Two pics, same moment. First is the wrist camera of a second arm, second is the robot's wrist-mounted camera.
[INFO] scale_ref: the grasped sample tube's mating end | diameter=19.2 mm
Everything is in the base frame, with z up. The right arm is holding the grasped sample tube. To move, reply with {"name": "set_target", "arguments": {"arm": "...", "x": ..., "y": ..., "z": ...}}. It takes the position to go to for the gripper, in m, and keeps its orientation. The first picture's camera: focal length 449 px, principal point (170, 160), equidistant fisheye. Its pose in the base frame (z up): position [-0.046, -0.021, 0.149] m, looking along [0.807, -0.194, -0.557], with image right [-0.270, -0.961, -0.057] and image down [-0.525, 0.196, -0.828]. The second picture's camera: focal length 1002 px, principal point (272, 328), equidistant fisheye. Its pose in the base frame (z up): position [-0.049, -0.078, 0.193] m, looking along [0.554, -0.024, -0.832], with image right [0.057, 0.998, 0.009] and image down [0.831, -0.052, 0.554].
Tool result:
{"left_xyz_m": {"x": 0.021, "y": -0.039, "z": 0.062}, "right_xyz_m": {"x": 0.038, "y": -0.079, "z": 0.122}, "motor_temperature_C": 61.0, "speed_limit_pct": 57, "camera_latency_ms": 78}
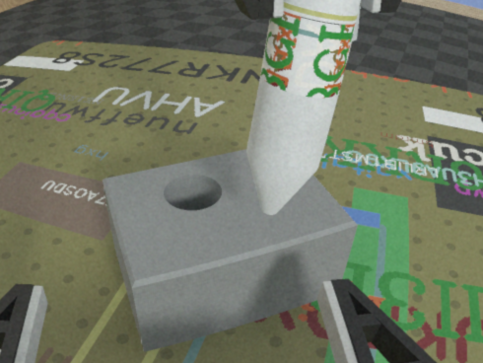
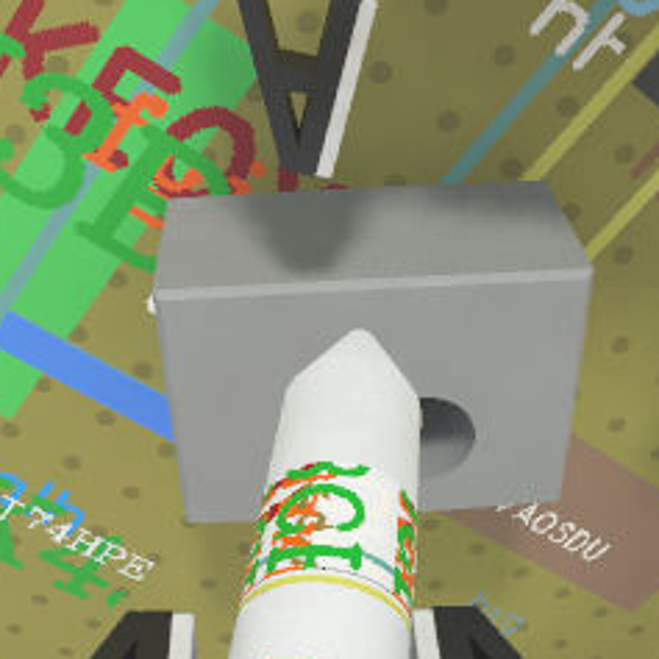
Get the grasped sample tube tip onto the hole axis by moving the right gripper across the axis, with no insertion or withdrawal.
{"name": "set_target", "arguments": {"arm": "right", "x": 0.070, "y": -0.067, "z": 0.122}}
